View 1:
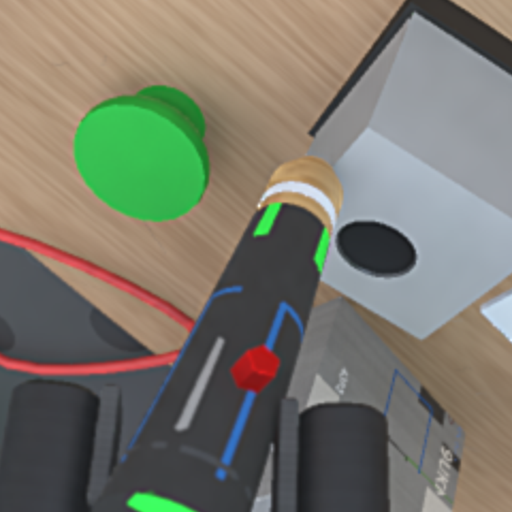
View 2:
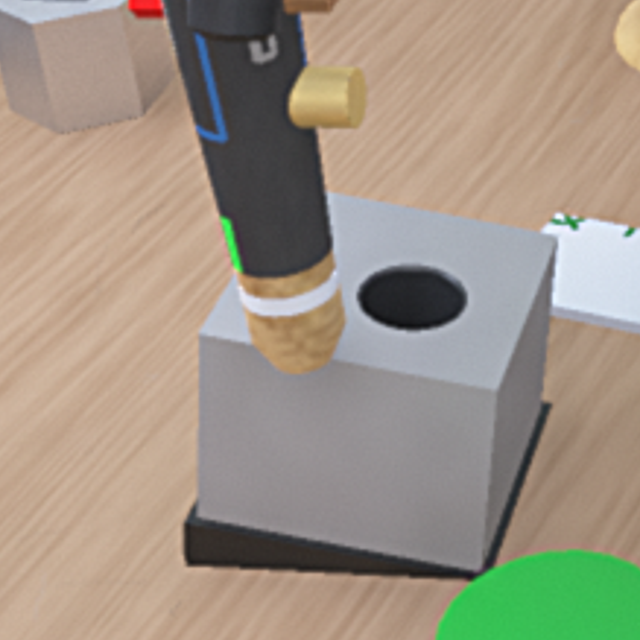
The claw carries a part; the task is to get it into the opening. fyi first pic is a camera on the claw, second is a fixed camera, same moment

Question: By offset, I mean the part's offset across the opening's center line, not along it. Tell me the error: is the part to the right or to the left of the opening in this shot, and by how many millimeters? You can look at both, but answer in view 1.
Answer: To the left, 14.6 millimeters
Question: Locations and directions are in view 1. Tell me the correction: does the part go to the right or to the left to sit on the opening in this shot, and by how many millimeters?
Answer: To the right, 14.6 millimeters
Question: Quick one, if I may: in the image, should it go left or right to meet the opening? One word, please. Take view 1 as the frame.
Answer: right
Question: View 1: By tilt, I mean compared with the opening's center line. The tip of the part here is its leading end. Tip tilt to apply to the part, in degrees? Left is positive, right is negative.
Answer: -3°
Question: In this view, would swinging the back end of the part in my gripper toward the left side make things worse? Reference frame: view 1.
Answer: No
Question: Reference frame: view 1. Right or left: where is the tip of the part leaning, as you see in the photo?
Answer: left
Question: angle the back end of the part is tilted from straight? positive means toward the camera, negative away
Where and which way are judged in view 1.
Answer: +11°
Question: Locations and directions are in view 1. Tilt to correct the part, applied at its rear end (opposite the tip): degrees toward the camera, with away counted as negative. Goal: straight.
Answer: -11°
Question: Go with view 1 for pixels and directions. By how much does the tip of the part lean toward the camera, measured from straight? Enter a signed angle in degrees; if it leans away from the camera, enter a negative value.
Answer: -11°
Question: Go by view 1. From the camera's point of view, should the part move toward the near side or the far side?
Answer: Toward the far side.
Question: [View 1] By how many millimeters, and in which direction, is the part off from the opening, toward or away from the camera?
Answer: 13.3 mm toward the camera
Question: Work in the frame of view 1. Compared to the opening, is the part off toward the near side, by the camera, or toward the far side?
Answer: Toward the near side, 13.3 mm.
